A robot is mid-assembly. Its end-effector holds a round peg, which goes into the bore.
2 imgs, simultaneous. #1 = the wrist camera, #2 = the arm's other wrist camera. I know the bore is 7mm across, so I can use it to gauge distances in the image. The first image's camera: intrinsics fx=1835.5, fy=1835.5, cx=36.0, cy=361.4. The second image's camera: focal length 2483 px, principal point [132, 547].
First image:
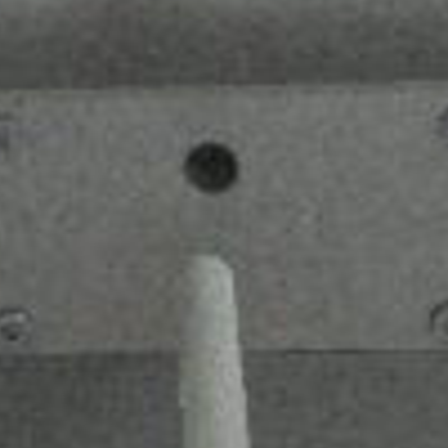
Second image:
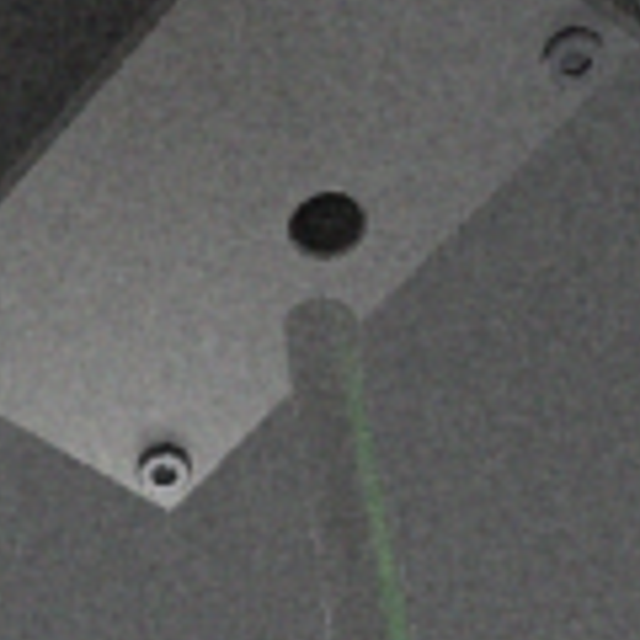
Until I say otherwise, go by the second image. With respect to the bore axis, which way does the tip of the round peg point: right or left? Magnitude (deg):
right, 1°
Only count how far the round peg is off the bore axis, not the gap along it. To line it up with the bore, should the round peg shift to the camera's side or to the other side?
the other side
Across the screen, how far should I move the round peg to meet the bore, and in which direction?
2.6 mm to the right
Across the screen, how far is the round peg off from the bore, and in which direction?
2.6 mm to the left
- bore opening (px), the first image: [210, 170]
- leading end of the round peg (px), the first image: [204, 279]
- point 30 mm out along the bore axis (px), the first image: [215, 266]
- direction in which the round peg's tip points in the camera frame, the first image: [0.05, -0.47, 0.88]
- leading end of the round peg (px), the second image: [319, 327]
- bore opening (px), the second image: [327, 226]
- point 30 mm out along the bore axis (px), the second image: [369, 423]
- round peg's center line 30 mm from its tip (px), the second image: [359, 558]
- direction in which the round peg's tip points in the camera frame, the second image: [-0.05, -0.67, 0.74]
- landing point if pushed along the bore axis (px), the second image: [292, 189]
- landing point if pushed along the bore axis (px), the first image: [202, 209]
